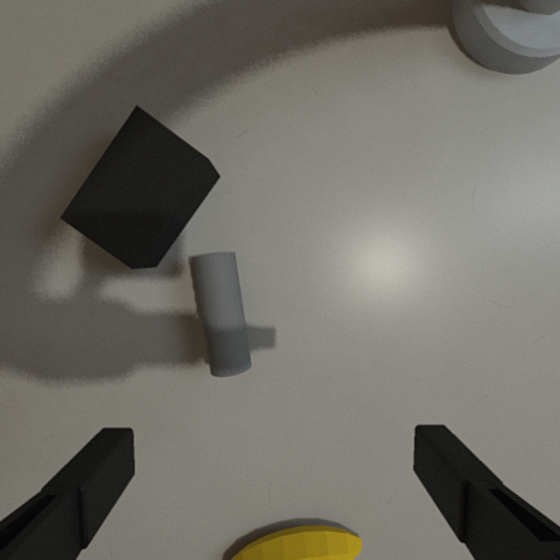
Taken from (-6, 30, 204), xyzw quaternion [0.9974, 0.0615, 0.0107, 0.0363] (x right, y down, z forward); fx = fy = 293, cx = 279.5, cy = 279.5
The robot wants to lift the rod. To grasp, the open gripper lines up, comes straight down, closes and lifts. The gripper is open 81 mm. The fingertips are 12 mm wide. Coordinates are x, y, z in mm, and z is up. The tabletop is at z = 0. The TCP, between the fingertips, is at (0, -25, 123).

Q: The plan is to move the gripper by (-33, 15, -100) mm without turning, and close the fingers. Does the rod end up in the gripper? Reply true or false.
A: false

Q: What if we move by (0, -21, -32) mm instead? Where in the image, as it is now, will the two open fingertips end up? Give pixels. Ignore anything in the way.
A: (168, 448) and (367, 446)

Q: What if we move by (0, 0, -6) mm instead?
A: (144, 438) and (404, 435)
